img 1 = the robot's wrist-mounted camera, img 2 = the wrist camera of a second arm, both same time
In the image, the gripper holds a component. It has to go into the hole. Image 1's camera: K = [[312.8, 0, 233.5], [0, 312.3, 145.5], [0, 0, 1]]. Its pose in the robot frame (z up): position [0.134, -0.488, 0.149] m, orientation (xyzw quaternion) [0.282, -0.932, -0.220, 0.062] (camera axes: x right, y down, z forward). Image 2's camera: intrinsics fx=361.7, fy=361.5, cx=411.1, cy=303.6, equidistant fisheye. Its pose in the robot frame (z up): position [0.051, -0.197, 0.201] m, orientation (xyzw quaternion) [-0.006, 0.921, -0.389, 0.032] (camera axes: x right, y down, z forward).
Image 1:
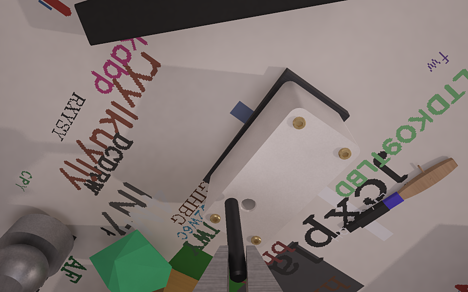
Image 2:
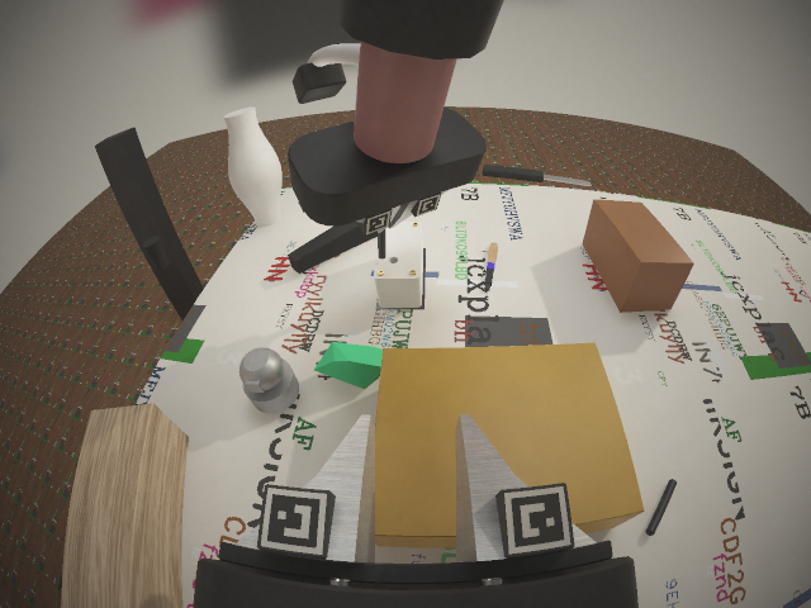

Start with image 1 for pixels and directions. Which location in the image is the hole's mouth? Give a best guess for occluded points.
(248, 205)

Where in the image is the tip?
(231, 201)

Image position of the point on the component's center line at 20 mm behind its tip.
(234, 236)

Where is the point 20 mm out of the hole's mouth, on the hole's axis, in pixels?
(247, 238)

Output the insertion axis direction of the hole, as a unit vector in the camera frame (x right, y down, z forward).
[0.05, -0.49, 0.87]

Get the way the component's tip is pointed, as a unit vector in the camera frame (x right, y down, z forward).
[-0.07, -0.51, 0.86]

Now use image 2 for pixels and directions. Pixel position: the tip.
(381, 257)

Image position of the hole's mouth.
(393, 259)

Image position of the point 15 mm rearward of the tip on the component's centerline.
(381, 241)

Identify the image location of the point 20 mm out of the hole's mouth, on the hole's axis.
(391, 239)

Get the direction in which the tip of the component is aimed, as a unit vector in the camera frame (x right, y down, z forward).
[-0.05, 0.70, 0.71]

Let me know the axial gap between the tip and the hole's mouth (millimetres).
3.1

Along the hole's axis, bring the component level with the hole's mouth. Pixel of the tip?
(382, 260)

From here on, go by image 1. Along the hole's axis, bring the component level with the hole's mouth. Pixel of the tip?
(231, 197)

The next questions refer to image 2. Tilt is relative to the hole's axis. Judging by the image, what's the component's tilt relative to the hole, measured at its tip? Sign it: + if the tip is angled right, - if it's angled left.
-7°

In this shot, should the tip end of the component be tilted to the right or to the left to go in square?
It should be tilted to the right.

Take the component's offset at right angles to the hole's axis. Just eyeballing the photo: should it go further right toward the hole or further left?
It should go further right.

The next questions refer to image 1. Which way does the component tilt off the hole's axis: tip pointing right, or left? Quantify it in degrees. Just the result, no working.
7 deg left
